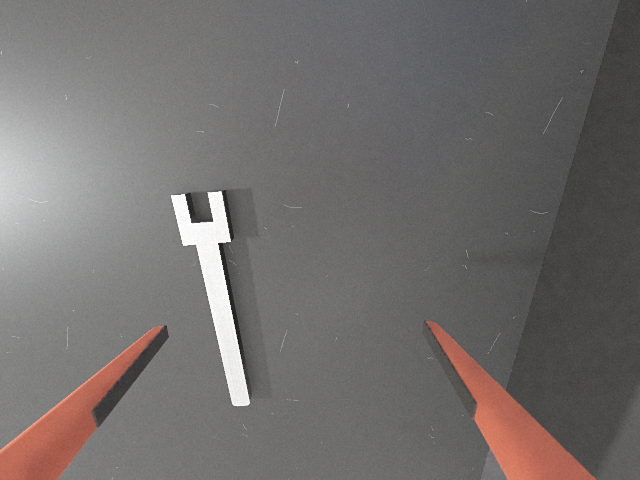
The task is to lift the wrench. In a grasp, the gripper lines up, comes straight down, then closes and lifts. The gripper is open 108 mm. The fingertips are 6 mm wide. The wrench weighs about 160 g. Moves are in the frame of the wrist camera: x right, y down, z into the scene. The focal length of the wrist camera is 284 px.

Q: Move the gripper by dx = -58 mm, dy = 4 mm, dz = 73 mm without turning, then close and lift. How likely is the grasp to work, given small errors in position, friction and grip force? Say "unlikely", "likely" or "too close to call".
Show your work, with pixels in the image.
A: Open fingertips: (140, 302) and (299, 300)
Their height above the table: 4 mm
Way in: clear.
The fingers overlap it by 4 mm from their tips.
Width at the pads: 13 mm
Once gripped, the pads press on it head-on.
Weight: about 160 g
Center of mass: (221, 300), 1 mm horizontally from the middle of where it's gripped
The pads can hold that.
Answer: likely
